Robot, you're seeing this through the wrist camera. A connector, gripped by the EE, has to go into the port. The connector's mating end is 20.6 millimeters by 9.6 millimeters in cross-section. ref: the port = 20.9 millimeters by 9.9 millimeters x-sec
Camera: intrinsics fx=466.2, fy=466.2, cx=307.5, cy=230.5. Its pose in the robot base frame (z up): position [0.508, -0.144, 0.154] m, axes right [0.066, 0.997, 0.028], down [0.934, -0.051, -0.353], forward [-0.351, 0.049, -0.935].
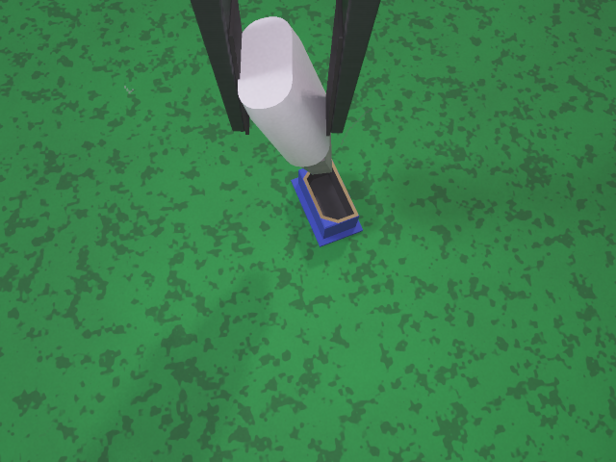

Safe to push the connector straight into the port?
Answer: No. Tilt the connector's top 17° right and 9° away from the camera, pivoting on its bottom. Twist it 22° counterclockwise, as seen from its top. Shift the connector 6 mm right and 3 mm toward the camera. Then push it straight in.
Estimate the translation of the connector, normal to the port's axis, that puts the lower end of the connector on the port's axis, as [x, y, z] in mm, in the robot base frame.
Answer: [4.3, 5.3, 0.0]
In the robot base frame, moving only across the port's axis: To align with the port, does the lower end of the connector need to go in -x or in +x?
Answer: +x
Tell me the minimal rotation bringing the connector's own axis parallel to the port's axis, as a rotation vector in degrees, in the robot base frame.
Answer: [-18, -6, 0]
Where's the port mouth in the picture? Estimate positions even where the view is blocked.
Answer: (328,192)
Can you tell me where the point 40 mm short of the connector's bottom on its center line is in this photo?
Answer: (265,62)
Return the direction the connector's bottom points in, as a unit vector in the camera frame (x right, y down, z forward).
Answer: [0.27, 0.23, 0.93]
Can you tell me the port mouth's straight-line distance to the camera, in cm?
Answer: 15.8 cm
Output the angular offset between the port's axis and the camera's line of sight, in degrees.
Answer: 26°
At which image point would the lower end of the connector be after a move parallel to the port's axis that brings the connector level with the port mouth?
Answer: (311,181)
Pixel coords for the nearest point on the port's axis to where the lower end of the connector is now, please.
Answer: (334,153)
